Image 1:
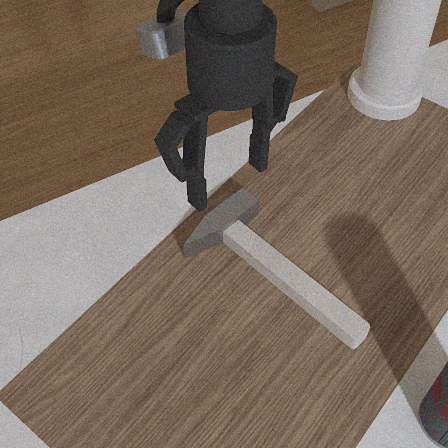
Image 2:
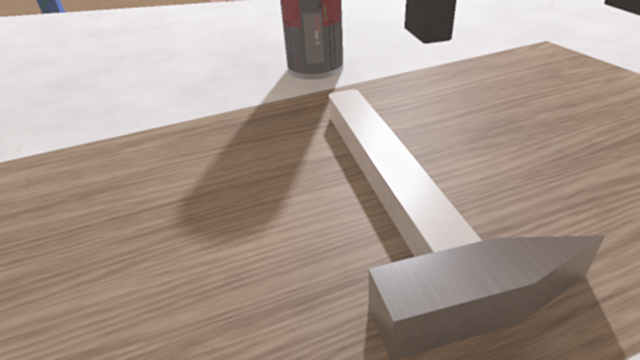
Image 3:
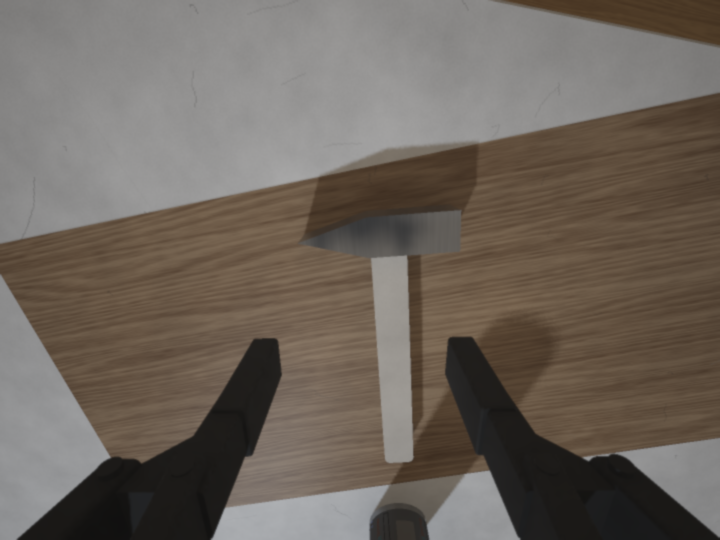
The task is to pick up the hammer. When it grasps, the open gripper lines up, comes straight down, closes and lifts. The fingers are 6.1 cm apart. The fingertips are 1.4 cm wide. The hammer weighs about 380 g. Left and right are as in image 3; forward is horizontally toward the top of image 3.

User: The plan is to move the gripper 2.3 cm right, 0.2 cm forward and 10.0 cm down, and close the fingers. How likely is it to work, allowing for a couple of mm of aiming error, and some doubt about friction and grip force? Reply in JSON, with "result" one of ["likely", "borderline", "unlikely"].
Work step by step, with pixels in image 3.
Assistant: Open fingertips: (350, 266) and (442, 265)
Their height above the table: 0.5 cm
Way in: clear.
The fingers overlap it by 1.3 cm from their tips.
Width at the pads: 2.3 cm
Once gripped, the pads press on it about 5° from head-on.
Weight: about 380 g
Center of mass: (392, 247), 1.5 cm horizontally from the middle of where it's gripped
The pads can hold that.
Answer: {"result": "likely"}

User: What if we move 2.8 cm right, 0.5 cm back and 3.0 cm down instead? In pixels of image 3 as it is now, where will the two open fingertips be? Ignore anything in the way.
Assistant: (357, 328) and (489, 327)

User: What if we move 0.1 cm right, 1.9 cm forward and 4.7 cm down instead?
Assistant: (302, 267) and (427, 266)
